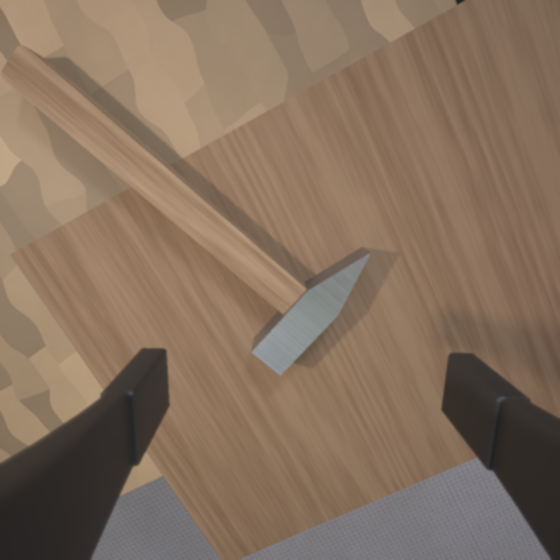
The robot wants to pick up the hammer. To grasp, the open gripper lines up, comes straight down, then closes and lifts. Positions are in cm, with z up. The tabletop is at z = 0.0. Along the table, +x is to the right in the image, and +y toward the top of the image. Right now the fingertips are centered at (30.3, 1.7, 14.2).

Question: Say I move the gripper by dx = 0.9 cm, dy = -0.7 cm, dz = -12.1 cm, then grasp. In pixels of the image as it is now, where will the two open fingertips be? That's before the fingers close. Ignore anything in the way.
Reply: (238, 296) and (372, 298)

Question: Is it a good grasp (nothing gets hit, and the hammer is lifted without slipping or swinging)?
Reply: Yes
